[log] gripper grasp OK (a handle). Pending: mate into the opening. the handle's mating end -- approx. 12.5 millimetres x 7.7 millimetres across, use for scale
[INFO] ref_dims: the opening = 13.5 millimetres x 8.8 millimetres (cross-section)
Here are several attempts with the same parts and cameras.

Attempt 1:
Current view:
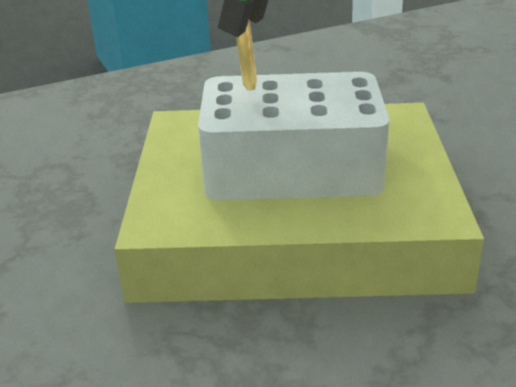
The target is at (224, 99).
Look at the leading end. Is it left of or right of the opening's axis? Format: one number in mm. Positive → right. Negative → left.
15
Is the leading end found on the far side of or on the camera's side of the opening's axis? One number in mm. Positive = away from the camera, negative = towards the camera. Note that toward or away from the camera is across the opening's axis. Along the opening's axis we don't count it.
-2
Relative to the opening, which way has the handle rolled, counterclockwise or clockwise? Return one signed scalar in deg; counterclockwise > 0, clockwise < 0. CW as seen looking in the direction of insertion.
-2
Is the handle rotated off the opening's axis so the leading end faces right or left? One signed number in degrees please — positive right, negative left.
5
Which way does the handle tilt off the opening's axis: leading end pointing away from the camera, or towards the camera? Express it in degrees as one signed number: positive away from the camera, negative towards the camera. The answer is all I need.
-9
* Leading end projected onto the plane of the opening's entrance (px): (251, 100)

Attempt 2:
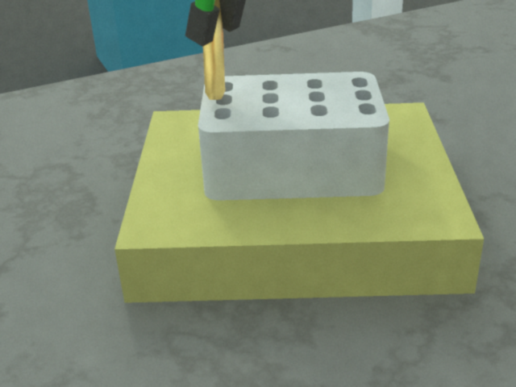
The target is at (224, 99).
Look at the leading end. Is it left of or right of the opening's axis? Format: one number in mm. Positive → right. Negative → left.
-5
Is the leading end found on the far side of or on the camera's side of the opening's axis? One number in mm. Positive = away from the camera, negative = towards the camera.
-4
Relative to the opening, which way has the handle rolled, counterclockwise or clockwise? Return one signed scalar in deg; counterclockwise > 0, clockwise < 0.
-39
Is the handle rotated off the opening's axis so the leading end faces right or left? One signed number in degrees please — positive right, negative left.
-2
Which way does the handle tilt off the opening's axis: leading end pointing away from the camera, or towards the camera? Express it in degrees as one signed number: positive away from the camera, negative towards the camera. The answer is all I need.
-18
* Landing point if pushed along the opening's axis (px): (215, 103)

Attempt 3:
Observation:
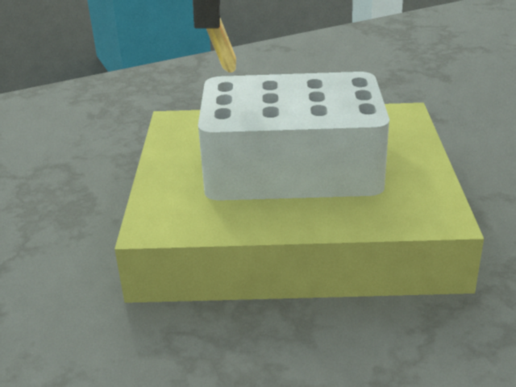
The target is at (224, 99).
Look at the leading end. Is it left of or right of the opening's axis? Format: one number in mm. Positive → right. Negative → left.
5
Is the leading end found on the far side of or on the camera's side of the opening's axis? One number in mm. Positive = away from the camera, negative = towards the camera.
1
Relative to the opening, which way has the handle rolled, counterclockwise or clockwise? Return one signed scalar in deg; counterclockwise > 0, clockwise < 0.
0
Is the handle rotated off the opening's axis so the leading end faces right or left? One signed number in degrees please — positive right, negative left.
16
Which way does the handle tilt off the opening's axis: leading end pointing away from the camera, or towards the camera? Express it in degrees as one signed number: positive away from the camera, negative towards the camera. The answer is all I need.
11
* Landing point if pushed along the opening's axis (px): (233, 98)

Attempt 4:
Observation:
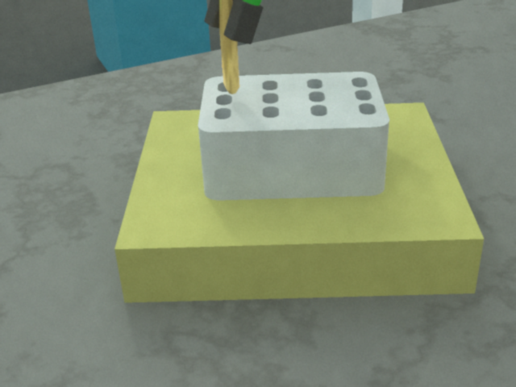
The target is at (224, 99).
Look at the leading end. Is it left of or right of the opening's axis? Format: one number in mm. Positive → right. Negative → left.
5
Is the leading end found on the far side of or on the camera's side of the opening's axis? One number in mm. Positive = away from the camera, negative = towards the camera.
-1
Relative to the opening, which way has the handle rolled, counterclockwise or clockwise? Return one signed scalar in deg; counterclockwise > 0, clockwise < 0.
15
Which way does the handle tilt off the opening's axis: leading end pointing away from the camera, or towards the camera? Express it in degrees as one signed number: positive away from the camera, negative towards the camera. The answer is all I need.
10
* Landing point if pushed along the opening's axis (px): (232, 99)

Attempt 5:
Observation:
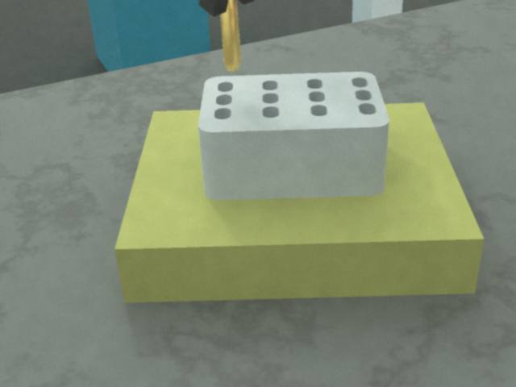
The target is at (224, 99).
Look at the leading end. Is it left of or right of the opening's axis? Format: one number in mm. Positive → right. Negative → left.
6
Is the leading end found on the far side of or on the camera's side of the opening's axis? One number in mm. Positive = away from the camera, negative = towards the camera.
4
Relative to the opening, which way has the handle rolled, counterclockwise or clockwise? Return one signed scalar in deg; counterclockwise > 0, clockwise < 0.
-15
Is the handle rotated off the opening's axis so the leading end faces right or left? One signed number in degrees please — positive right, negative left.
1
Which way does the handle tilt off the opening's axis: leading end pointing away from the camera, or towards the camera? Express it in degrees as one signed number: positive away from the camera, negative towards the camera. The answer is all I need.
-10
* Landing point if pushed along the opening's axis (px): (234, 96)

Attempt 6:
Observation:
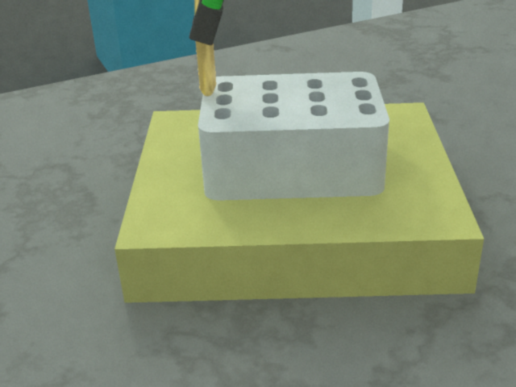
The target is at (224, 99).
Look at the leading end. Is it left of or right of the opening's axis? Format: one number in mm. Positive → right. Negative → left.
-8
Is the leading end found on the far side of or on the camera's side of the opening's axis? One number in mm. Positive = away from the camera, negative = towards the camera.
8
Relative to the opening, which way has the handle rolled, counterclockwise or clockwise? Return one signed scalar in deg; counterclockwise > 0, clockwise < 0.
-14
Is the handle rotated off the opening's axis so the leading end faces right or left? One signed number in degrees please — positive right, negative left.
0
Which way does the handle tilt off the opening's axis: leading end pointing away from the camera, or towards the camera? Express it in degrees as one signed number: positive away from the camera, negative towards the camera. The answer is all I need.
0
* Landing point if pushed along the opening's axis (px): (208, 94)

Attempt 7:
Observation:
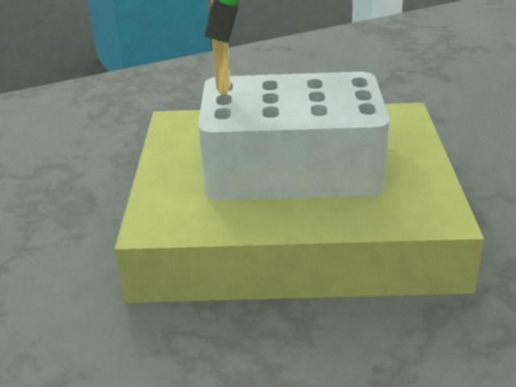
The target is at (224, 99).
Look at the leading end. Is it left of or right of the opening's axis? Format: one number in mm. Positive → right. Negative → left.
0
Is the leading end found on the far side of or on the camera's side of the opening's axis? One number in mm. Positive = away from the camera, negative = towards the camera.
0
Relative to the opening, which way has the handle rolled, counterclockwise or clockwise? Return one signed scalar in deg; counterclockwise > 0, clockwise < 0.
0
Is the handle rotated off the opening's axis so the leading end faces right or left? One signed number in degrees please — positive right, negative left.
0
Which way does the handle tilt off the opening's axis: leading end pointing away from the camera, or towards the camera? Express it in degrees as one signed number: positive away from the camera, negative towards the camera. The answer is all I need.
0
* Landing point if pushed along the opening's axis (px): (224, 99)

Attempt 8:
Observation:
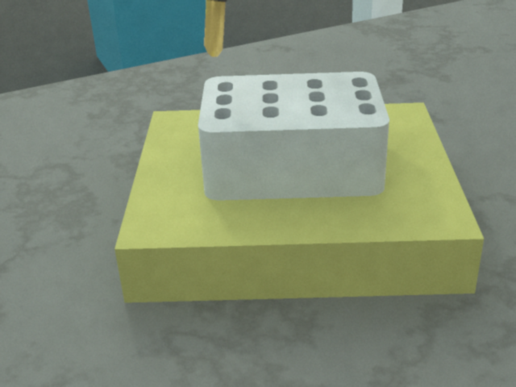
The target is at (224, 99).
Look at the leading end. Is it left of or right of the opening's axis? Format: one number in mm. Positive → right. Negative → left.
-4
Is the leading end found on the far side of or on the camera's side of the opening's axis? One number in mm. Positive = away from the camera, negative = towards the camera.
1
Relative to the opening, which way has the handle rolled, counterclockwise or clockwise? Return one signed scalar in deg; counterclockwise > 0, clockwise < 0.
27
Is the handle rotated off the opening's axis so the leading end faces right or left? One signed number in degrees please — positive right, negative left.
-7
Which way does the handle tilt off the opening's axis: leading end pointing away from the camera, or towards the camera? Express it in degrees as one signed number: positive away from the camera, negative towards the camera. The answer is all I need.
3
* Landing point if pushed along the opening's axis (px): (216, 99)
